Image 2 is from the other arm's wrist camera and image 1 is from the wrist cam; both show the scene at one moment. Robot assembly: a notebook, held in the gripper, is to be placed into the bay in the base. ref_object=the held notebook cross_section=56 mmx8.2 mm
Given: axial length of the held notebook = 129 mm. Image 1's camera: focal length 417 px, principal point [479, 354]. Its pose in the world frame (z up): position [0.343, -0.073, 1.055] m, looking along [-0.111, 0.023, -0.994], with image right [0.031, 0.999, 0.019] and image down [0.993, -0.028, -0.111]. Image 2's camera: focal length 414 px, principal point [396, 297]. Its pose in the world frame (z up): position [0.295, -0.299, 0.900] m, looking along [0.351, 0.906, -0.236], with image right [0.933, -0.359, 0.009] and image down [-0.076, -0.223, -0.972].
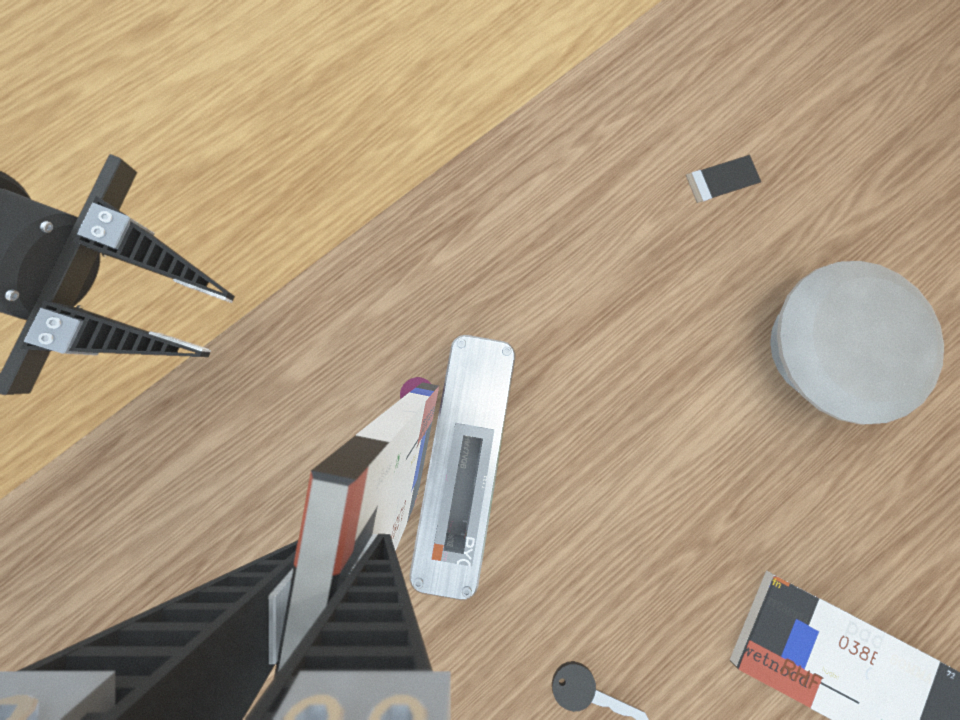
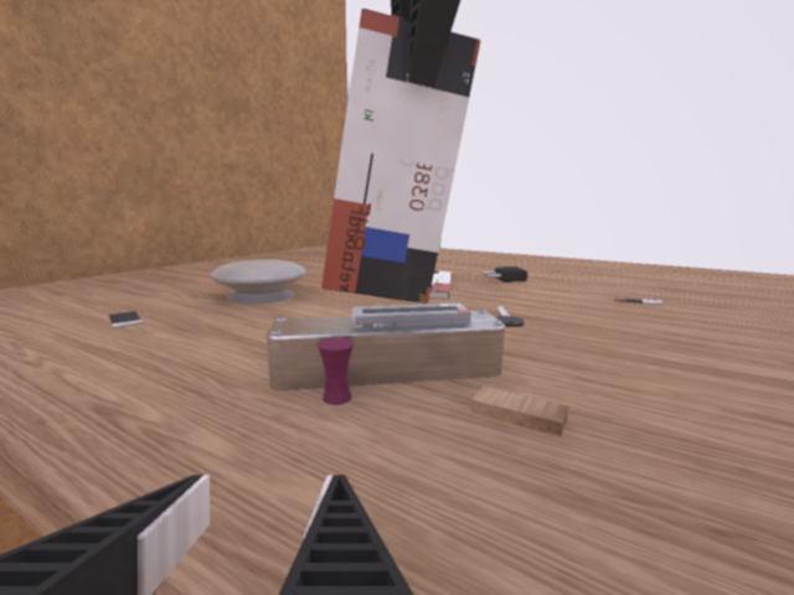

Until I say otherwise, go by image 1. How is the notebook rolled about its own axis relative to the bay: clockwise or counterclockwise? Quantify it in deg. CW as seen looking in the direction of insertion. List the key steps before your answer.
Across its tip, its midline runs from [413, 438] to [426, 441]
Matched to the bay, that would run from [413, 439] to [426, 441]
So it's rolled about 1° clockwise
So: clockwise, 1°

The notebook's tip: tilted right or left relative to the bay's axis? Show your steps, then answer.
Tip at [420, 440]
50 mm back along its center line: [398, 476]
If it were straight, that would be at [403, 452]
The difference has a component of 4.8 px left
At about 2.76 px/mm, that's 4.8 / 2.76 = 1.7 mm
Its tail end leans asin(1.7 / 50) = 2° that way, so its tip points right
So: right

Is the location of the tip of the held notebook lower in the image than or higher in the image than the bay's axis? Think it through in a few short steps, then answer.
Tip at [420, 440], bay at [463, 493]
Gap along the axis ≈ 15.5 mm
Pushed straight in, it lands at [423, 437]
Its miss has a component of 56.4 px up in the image
Scale that way ≈ 1.98 px/mm
Offset = 56.4 / 1.98 = 28.5 mm
So: higher

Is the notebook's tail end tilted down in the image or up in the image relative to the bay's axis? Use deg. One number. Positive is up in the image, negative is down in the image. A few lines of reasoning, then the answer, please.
Tip at [420, 440]
50 mm back along its center line: [398, 476]
If it were straight, that would be at [403, 452]
The difference has a component of 23.4 px down in the image
At about 2.82 px/mm, that's 23.4 / 2.82 = 8.3 mm
Its tail end leans asin(8.3 / 50) = 10° that way, so its tip points up in the image
So: -10

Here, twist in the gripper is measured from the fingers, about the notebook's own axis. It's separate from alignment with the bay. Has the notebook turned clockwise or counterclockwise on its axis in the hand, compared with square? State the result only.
clockwise
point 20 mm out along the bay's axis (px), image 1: [462, 503]
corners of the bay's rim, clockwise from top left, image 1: [463, 435], [483, 438], [463, 554], [443, 550]
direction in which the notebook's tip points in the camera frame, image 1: [0.02, -0.06, 1.00]
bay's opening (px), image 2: [410, 309]
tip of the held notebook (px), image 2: [374, 295]
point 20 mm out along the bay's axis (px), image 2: [411, 276]
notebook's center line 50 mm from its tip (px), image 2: [391, 199]
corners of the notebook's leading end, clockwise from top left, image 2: [322, 286], [424, 301], [426, 304], [322, 289]
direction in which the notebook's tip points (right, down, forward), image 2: [-0.18, 0.96, 0.21]
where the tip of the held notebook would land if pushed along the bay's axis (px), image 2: [375, 323]
